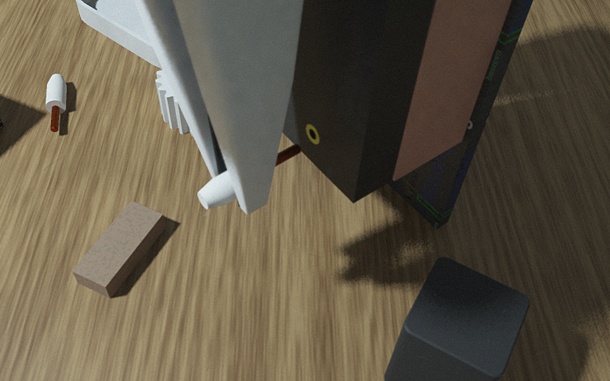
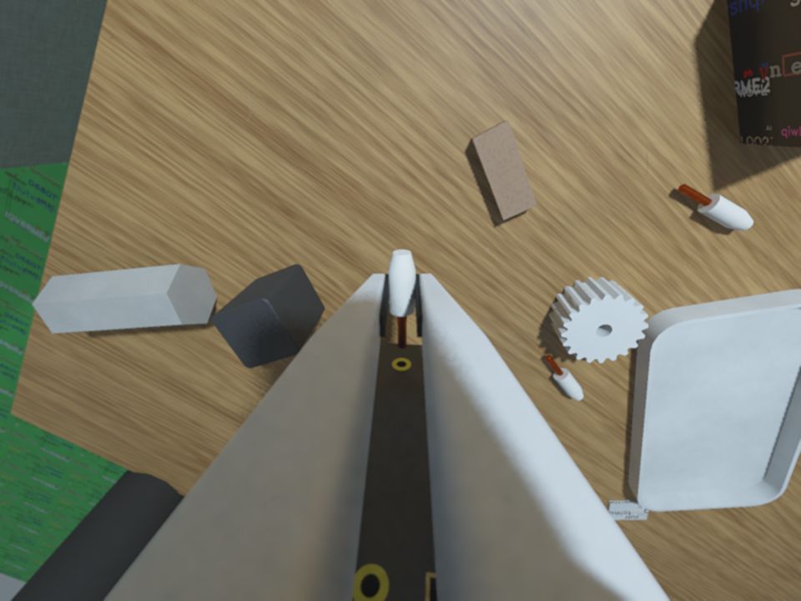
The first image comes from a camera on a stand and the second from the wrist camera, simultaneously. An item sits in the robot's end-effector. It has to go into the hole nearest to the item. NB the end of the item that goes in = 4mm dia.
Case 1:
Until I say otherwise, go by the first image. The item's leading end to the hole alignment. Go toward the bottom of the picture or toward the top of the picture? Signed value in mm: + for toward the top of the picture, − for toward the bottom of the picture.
2.1
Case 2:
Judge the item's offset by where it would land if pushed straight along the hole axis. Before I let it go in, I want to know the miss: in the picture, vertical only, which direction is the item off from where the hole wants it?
Down
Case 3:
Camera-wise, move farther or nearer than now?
Nearer
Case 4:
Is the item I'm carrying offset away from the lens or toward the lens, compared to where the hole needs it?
It's offset away from the lens.
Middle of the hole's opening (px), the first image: [312, 134]
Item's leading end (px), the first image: [298, 147]
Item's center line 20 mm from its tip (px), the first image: [255, 171]
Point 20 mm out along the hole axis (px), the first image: [269, 156]
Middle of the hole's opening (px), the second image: [401, 364]
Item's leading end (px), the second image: [402, 347]
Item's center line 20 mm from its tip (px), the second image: [402, 305]
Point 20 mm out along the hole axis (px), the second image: [402, 324]
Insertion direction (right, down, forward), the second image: [-0.01, 0.89, 0.46]
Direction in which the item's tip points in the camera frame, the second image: [0.00, 0.90, 0.44]
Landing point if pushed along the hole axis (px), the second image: [402, 359]
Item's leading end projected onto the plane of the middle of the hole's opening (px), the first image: [312, 140]
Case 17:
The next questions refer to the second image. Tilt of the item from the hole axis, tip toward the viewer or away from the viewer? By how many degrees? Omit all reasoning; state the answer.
1° toward
